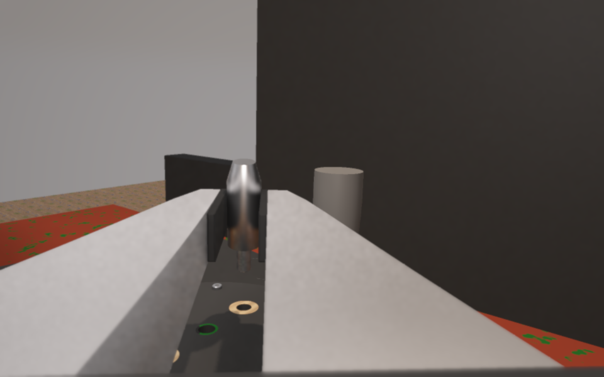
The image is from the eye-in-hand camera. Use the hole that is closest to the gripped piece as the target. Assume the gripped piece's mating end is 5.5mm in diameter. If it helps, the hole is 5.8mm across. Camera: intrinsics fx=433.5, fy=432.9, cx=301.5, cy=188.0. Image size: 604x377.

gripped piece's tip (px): (244, 269)
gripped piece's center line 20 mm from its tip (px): (244, 220)
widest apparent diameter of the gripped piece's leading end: 10 px
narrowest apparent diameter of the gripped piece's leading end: 5 px
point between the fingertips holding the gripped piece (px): (244, 208)
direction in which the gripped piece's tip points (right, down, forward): [-0.05, 0.94, 0.35]
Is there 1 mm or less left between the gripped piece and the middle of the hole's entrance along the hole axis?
no
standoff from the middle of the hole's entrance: 15 mm
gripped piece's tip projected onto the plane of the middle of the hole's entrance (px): (243, 307)
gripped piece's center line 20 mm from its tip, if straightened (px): (244, 217)
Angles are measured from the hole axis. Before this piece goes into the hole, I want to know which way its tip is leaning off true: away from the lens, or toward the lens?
Away from the lens
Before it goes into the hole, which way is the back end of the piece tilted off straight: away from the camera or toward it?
The back end is tilted 9° toward the camera.
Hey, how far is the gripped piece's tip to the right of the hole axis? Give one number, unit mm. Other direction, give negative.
0
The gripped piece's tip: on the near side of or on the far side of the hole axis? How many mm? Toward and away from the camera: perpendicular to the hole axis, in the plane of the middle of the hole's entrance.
0 mm
